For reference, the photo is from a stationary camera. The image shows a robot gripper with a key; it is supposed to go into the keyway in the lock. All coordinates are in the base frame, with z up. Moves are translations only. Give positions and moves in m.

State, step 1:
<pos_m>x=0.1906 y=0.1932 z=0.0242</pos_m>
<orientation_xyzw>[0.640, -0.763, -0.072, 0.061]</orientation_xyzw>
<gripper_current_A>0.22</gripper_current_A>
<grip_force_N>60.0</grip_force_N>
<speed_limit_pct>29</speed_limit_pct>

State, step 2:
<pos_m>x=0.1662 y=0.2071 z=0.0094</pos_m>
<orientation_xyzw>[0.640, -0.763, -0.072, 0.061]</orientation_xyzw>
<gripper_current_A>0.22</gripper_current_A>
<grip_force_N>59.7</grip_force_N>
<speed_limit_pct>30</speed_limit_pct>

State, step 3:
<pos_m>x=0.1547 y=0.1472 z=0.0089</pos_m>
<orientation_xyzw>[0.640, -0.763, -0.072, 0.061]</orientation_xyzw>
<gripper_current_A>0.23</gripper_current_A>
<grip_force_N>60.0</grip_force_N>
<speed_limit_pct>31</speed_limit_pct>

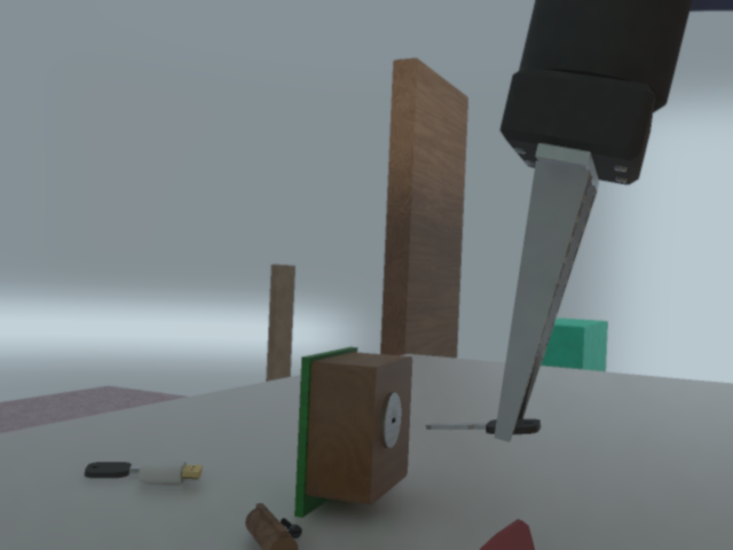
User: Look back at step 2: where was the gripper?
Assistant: x=0.1662 y=0.2071 z=0.0094

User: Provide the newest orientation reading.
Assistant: [0.640, -0.763, -0.072, 0.061]
